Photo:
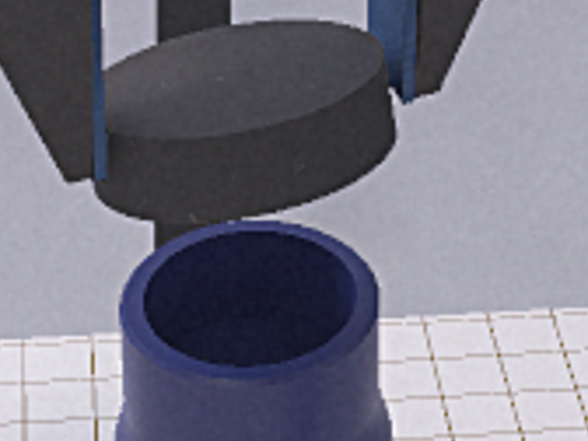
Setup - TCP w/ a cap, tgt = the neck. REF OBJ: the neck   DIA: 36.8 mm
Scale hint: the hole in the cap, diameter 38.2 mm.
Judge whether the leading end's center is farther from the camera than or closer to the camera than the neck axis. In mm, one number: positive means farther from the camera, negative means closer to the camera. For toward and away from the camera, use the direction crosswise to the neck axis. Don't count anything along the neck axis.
0.5

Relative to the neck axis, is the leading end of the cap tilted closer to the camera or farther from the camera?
Closer

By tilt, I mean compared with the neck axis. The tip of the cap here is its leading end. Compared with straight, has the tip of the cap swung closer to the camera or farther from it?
closer

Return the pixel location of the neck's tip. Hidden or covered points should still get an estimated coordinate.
(250, 296)

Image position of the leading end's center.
(246, 158)

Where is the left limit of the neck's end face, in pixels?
(124, 302)

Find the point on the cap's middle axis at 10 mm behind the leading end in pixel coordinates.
(234, 91)

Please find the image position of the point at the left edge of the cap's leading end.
(93, 184)

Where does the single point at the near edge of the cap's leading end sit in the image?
(241, 220)

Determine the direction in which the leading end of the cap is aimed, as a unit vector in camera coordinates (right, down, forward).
[0.13, 0.96, 0.24]

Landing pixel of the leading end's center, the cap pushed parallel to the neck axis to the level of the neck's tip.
(249, 294)
